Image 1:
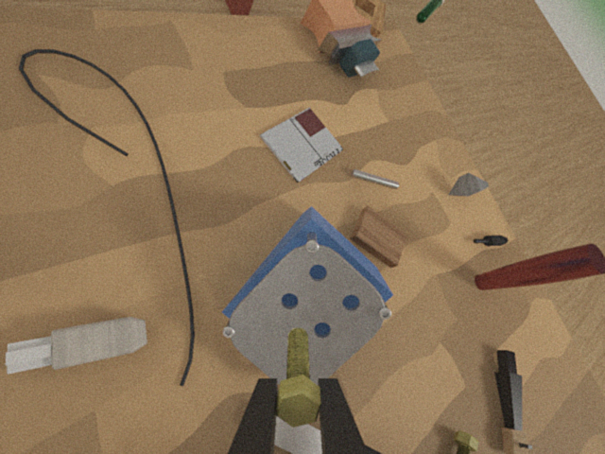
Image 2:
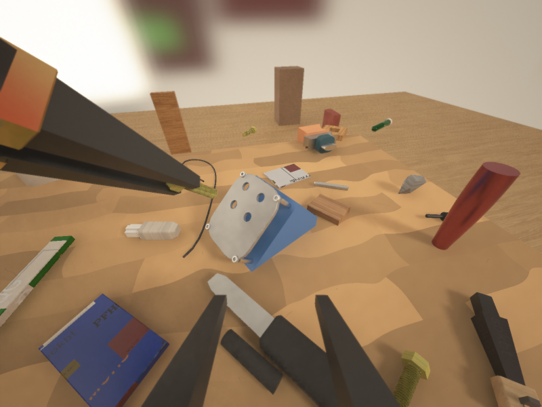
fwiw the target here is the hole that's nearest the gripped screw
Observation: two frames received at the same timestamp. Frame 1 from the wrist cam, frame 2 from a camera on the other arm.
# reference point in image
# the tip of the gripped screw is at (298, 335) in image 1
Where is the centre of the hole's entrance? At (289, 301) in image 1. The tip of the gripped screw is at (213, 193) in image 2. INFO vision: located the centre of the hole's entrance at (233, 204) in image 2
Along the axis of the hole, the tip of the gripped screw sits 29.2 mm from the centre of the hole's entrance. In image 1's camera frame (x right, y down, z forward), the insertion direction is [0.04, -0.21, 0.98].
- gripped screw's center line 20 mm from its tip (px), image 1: (298, 371)
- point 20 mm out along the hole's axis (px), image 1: (286, 321)
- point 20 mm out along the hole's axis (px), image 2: (217, 197)
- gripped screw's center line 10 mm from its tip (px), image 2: (204, 190)
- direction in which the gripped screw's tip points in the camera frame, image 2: [0.48, 0.23, 0.85]
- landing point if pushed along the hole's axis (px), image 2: (238, 204)
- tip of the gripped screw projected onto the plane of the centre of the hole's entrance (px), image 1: (300, 304)

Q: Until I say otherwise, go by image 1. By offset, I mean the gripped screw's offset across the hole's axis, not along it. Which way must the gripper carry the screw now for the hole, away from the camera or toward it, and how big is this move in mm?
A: Toward the camera, 1 mm.
